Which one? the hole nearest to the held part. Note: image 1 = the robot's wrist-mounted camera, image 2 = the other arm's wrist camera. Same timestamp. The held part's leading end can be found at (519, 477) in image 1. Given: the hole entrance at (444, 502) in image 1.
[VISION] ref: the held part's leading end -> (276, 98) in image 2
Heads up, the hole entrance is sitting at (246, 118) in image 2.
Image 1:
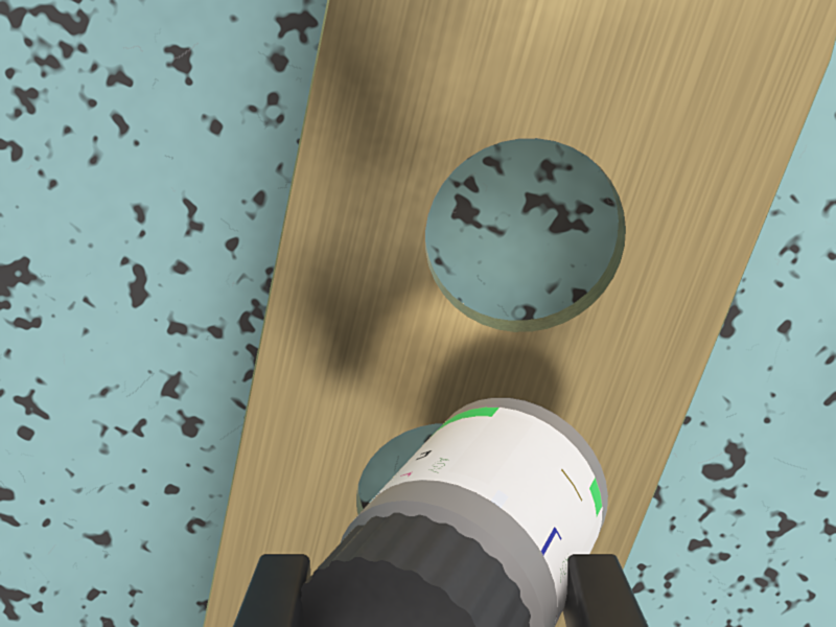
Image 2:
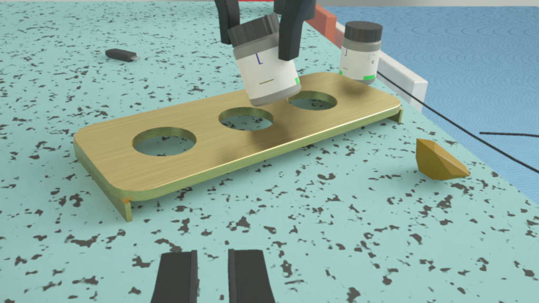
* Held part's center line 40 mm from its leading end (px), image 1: (435, 599)
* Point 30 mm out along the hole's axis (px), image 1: (449, 590)
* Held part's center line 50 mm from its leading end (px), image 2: (253, 28)
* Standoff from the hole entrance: 14.3 mm
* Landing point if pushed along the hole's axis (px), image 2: (275, 117)
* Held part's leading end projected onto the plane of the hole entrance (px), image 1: (512, 442)
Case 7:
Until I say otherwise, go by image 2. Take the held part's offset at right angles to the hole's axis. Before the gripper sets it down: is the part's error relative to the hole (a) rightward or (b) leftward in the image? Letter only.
a
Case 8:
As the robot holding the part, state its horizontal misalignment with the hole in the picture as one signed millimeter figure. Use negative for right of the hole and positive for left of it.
-20.9 mm
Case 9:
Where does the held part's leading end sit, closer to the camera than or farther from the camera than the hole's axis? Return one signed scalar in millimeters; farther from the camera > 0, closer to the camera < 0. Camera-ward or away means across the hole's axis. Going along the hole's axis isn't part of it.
+3.2
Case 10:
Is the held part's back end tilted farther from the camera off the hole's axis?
Yes
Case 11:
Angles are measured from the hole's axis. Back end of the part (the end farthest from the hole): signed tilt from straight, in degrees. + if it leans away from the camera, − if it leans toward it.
16°
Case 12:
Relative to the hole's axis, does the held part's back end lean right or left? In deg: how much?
Left, 21°
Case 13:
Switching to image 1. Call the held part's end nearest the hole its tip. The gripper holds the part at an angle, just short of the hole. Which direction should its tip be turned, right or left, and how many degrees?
Left, 26 degrees
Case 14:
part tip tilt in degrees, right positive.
26
